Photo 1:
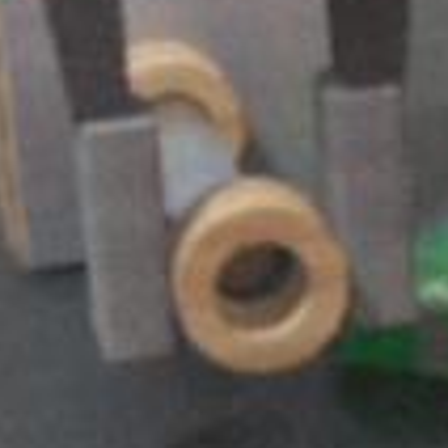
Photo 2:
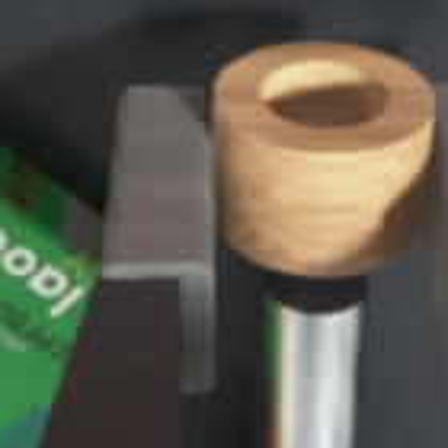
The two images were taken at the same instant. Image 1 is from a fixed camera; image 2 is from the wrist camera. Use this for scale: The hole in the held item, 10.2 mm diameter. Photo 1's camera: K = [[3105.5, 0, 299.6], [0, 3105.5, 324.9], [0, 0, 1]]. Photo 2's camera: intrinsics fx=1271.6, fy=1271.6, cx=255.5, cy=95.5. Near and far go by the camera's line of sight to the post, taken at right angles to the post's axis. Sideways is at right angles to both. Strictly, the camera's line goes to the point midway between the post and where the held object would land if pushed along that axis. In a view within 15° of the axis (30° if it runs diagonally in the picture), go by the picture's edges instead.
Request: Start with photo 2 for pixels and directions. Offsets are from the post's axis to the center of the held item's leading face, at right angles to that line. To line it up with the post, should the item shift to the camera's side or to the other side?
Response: the other side
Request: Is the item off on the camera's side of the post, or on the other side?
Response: the camera's side
